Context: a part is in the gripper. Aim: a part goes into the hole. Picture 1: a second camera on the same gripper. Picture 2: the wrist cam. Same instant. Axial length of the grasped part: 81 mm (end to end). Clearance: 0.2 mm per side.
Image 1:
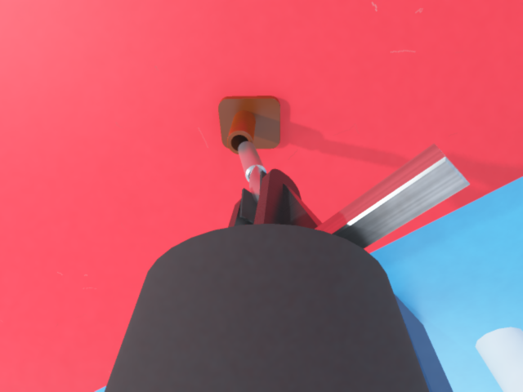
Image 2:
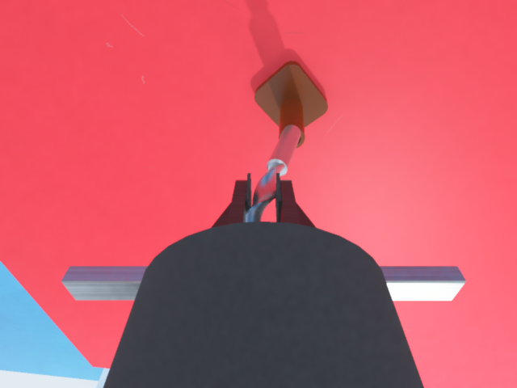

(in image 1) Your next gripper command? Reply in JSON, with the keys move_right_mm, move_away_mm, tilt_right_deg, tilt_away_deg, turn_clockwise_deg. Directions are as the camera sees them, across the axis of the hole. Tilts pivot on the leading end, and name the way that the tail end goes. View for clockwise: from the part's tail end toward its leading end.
{"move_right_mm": -4.2, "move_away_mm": -2.3, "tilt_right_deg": -10, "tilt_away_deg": 9, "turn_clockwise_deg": 0}
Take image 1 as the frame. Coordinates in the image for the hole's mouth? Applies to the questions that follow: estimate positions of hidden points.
(239, 143)
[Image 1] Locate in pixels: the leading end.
(246, 149)
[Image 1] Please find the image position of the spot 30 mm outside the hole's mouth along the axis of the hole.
(234, 169)
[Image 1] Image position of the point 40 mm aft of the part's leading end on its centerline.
(257, 178)
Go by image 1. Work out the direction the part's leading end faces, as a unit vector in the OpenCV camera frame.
[-0.18, -0.48, 0.86]
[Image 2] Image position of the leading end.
(292, 132)
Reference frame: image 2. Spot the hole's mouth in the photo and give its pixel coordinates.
(291, 138)
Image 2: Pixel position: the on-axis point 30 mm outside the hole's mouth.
(292, 173)
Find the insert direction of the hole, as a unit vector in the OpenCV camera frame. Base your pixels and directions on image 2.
[0.06, -0.71, 0.70]
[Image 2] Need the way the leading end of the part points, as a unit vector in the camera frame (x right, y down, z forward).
[0.27, -0.63, 0.73]
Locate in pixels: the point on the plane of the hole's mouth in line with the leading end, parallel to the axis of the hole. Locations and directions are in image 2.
(292, 131)
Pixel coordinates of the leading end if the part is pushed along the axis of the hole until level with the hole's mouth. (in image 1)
(246, 148)
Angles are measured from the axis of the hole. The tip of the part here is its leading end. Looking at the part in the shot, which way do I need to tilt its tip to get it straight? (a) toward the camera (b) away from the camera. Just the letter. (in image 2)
a
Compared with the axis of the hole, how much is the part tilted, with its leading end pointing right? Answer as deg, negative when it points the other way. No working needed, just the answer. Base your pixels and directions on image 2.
12
